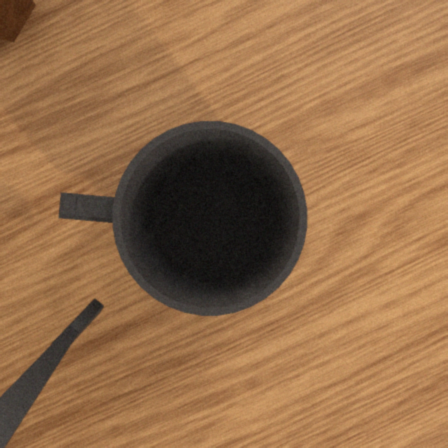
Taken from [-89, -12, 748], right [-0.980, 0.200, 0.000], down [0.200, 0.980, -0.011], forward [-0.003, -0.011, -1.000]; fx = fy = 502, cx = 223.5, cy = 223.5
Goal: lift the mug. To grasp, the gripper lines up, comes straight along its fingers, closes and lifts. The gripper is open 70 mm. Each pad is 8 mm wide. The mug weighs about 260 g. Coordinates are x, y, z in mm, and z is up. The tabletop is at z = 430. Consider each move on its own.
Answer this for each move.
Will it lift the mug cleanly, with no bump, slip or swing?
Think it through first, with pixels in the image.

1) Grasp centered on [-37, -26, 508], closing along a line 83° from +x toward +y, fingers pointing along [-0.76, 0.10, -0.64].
Open fingertips: [107, 150] and [118, 296]
Their height above the table: 78 mm
Way in: clear.
The fingers overlap it by 24 mm from their tips.
Width at the pads: 12 mm
Once gripped, the pads press on it head-on.
Weight: about 260 g
Center of mass: [201, 219]
The pads can hold that.
Answer: Yes

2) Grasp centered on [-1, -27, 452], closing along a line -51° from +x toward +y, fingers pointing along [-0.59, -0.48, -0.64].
Open fingertips: [27, 198] and [119, 273]
Their height above the table: 22 mm
Way in: clear.
Between the pads: nothing. They close 20 mm to the side of it.
Answer: No

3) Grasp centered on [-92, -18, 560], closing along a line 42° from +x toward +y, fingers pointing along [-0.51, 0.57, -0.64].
Open fingertips: [172, 288] and [284, 138]
Their height above the table: 130 mm
Way in: clear.
Between the pads: nothing. They close 33 mm to the side of it.
Answer: No

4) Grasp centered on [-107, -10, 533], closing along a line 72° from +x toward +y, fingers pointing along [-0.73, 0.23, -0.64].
Open fingertips: [258, 308] and [276, 146]
Their height above the table: 103 mm
Way in: a finger hits the mug at [257, 141].
Answer: No

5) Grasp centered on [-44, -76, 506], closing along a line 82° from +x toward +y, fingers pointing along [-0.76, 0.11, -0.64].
Open fingertips: [101, 47] and [110, 191]
Their height above the table: 76 mm
Way in: a finger hits the mug at [59, 206].
Answer: No
